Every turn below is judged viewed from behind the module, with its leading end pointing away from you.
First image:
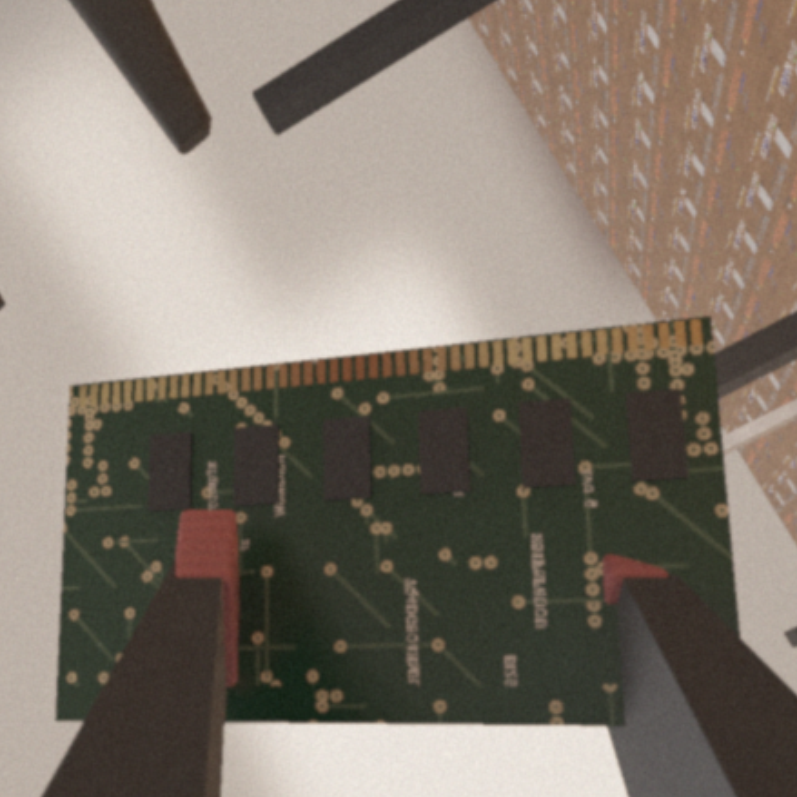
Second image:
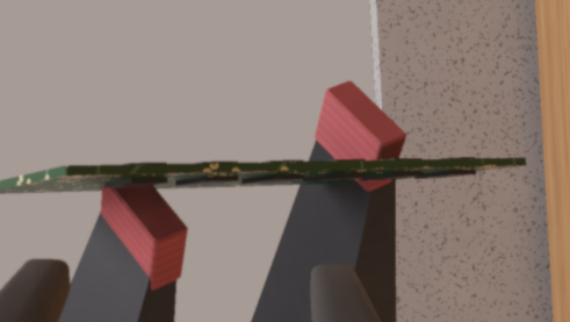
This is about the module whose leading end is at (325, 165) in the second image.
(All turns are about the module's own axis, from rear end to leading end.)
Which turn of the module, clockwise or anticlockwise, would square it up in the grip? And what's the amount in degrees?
18° clockwise

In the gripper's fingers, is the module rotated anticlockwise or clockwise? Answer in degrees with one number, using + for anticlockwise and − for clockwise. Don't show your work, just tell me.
+18
